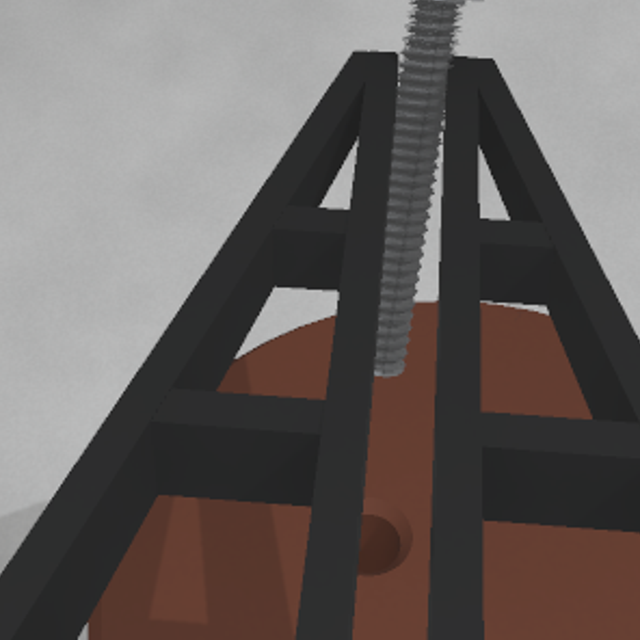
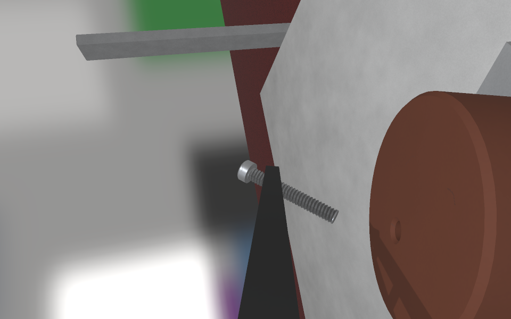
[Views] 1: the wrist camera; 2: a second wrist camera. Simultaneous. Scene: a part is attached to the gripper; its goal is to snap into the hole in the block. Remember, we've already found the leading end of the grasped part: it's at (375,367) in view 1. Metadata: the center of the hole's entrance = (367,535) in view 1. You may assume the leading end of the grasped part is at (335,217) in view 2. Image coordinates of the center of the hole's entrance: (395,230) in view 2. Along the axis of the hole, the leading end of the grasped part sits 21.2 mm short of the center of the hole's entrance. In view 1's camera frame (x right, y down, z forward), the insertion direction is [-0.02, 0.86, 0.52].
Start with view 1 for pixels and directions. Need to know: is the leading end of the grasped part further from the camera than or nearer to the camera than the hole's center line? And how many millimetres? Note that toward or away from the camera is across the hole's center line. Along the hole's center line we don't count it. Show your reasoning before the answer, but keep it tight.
View 1: tip at (375,367), hole at (367,535)
View 2: tip at (335,217), hole at (395,230)
Let g be the gap along the axis, d the offset away from view 1's camera, and s the offset to the right in view 1
s ≈ 0.1 mm
In view 1 it looks 16.0 mm out along the axis: 0.59 g + 0.81 d = 16.0
In view 2 it looks 20.9 mm out along the axis: 0.93 g + 0.29 d - 0.24 s = 20.9
Solving: g = 21.1 mm, d = 4.4 mm
Final answer: 4.4 mm further
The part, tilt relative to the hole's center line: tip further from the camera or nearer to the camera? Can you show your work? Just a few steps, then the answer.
If it were straight, the part would be seen about 43° from end-on
It's seen about 71° from end-on
Its rear end leans 71 - 43 = 28° further from the camera, so its tip points nearer to the camera
Final answer: Nearer
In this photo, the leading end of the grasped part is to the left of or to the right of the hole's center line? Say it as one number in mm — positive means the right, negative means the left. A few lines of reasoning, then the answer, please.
Tip at (375,367), hole at (367,535)
Gap along the axis ≈ 21.2 mm
Pushed straight in, it lands at (370,502)
Its miss has a component of 1.0 px to the right
Scale that way ≈ 9.11 px/mm
Offset = 1.0 / 9.11 = 0.1 mm
Final answer: 0.1
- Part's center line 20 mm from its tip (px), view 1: (407,176)
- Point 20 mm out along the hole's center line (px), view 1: (372,407)
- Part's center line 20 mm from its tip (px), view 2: (289,193)
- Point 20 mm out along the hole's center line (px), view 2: (340,225)
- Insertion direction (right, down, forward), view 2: [1.00, 0.09, -0.03]
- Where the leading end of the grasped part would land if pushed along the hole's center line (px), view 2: (392,222)
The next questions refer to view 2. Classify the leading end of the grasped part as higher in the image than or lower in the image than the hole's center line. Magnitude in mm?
2.8 mm higher
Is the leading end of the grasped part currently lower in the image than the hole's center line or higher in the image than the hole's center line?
Higher
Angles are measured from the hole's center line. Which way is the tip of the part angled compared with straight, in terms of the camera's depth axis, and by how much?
Toward the camera, 18°
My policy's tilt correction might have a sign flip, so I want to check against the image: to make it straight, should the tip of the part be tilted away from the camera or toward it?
The tip should be tilted away from the camera.
